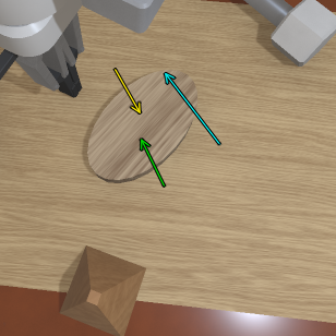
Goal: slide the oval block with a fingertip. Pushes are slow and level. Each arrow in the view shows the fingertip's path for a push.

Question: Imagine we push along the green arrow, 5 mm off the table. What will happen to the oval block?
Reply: It slides, and turns clockwise by about 15° (seen from above).
